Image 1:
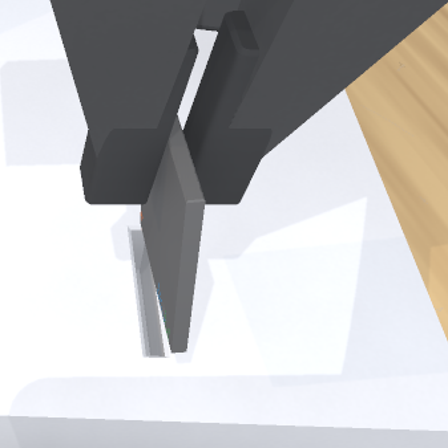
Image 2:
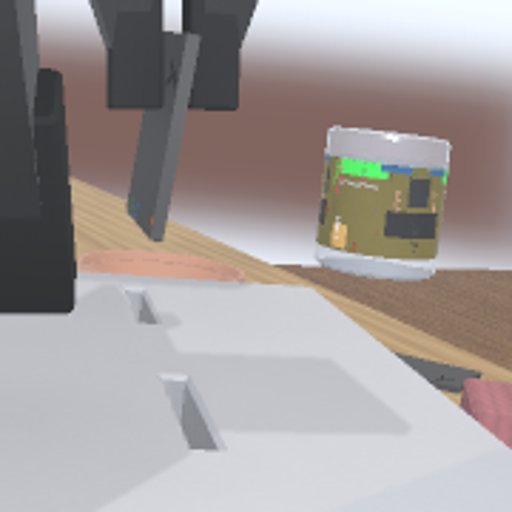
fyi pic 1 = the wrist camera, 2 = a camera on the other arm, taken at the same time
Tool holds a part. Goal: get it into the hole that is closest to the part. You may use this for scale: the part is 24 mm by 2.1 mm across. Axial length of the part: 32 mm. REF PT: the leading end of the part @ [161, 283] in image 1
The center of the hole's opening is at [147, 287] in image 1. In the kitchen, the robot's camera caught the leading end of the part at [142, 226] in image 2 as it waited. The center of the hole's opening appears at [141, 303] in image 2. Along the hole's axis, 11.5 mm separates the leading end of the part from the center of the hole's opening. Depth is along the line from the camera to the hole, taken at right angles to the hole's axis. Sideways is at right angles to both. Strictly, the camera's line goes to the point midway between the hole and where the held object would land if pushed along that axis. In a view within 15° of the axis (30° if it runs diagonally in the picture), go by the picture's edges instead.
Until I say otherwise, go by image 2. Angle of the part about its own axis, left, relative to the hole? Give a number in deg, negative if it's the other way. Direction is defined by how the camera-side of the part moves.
-4
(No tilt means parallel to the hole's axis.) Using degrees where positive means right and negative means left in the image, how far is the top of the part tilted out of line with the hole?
5°
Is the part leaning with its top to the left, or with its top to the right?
Top to the right
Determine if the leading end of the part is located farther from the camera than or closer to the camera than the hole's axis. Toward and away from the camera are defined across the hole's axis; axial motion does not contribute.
Farther
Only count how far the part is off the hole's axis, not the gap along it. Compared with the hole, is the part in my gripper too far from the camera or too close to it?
It's too far from the camera.
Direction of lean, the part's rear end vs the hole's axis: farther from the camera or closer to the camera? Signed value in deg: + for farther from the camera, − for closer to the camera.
-2
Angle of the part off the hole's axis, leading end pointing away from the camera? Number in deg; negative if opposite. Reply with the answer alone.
2
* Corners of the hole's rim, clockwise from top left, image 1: [131, 227], [147, 228], [165, 354], [146, 353]
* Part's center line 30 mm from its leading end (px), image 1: [172, 140]
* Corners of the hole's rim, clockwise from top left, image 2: [125, 286], [142, 288], [159, 323], [140, 322]
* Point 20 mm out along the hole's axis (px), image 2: [152, 179]
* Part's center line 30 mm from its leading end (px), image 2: [175, 45]
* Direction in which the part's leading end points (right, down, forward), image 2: [-0.18, 0.96, 0.20]
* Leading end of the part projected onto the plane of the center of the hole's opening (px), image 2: [136, 294]
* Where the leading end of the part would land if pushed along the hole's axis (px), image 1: [151, 323]
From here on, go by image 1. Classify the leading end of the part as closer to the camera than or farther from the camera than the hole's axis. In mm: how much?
Closer, 6.7 mm
